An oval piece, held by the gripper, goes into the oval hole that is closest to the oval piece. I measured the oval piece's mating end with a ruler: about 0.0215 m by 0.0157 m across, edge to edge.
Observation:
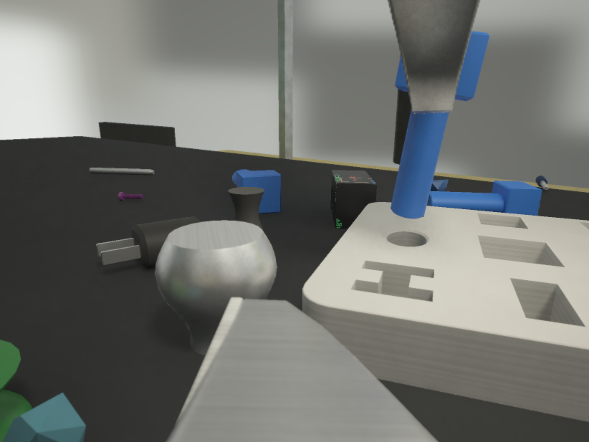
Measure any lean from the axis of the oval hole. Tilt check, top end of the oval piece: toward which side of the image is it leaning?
Right
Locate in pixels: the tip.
(407, 212)
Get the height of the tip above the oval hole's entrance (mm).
13.0 mm
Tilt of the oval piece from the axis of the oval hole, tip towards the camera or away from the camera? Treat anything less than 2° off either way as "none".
none
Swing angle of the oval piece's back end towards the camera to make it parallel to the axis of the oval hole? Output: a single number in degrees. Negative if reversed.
-1
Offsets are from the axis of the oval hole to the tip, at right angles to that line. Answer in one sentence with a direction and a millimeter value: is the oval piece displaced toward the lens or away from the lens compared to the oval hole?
It is displaced 2.5 mm toward the lens.
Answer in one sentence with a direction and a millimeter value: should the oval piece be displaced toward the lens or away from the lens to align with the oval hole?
It should be displaced 2.5 mm away from the lens.
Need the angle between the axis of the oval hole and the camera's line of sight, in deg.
72°
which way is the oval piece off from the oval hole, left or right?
left
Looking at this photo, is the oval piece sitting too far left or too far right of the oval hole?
It's sitting too far left.
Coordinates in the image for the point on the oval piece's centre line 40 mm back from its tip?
(426, 124)
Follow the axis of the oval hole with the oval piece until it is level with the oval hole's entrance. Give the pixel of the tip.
(404, 238)
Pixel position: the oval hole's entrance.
(406, 237)
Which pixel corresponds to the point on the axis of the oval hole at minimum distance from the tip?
(409, 211)
